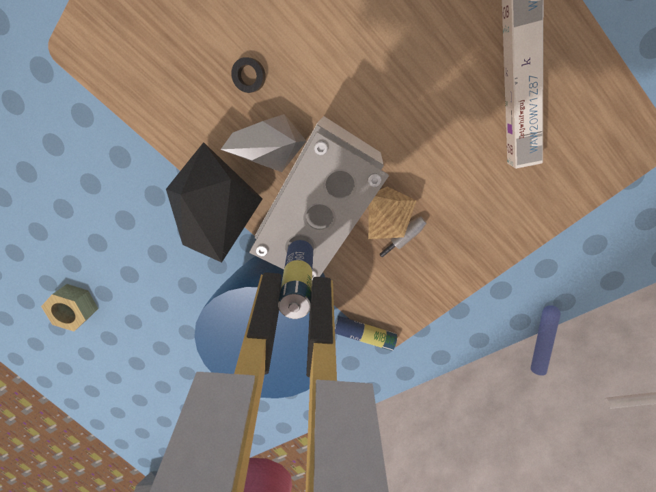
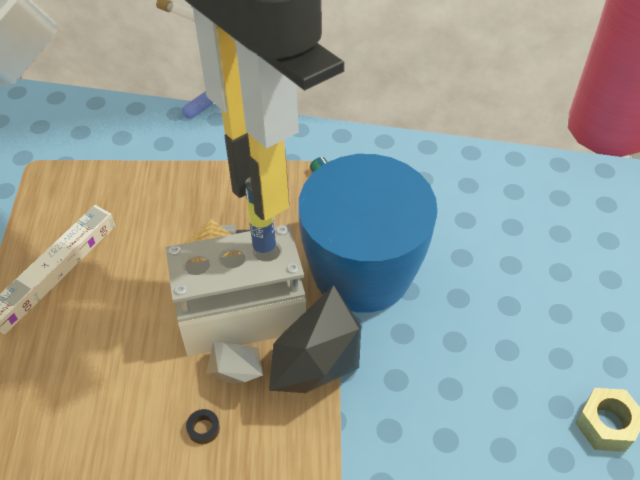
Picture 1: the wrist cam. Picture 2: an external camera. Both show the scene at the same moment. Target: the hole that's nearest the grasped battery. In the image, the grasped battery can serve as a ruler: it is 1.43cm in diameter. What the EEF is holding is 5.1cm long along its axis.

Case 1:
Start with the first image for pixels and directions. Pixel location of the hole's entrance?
(300, 248)

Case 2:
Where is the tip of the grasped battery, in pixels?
(300, 251)

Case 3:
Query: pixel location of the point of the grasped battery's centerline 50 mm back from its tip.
(294, 306)

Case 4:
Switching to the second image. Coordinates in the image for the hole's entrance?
(267, 250)

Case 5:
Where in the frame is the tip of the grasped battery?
(264, 244)

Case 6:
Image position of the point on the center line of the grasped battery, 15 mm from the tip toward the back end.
(262, 227)

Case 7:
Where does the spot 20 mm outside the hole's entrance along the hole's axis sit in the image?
(264, 228)

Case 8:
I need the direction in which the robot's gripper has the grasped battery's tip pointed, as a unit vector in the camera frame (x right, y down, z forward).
[0.02, 0.68, 0.73]

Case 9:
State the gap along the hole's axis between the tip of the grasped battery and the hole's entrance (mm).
7 mm

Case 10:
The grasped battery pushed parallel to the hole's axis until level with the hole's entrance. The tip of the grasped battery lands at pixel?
(265, 252)

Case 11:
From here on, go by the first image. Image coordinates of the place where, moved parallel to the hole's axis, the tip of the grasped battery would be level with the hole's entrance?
(301, 245)

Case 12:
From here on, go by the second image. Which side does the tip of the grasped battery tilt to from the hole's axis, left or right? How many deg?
0°

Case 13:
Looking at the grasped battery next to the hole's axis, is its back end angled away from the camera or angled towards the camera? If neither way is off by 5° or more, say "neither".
neither

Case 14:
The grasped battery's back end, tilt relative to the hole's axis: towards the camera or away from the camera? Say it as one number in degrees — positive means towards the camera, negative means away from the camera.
0

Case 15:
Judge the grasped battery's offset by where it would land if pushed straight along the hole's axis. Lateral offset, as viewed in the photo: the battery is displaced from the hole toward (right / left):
Left
